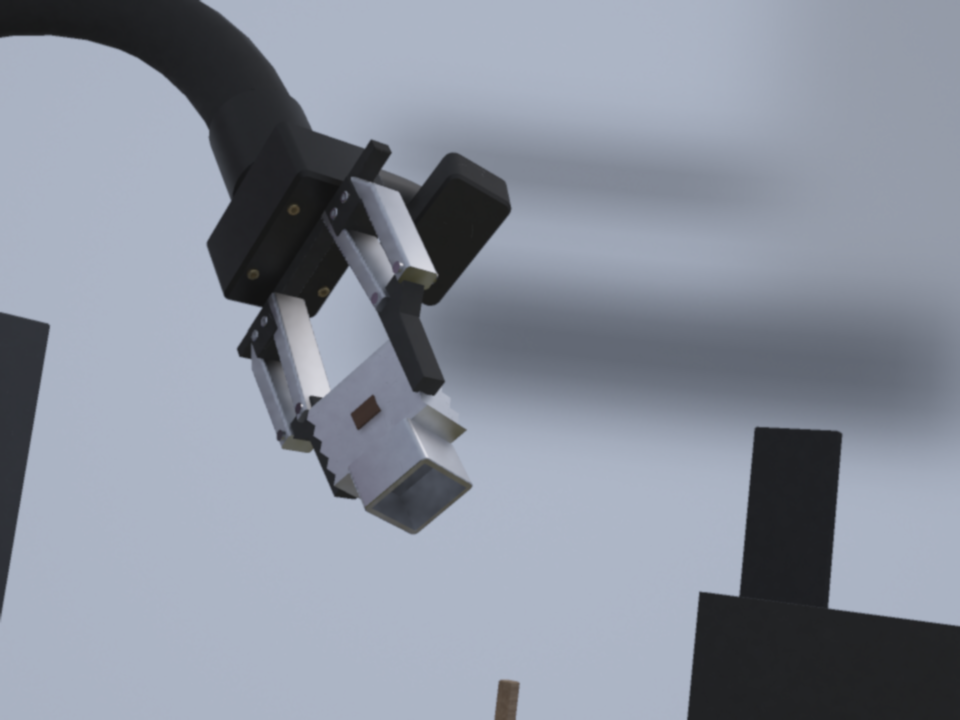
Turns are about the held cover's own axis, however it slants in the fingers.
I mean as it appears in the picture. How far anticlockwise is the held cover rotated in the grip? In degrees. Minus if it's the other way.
-18
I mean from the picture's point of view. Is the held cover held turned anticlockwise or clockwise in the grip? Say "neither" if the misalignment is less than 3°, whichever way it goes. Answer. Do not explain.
clockwise
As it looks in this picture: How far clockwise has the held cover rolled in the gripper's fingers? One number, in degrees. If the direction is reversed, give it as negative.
18
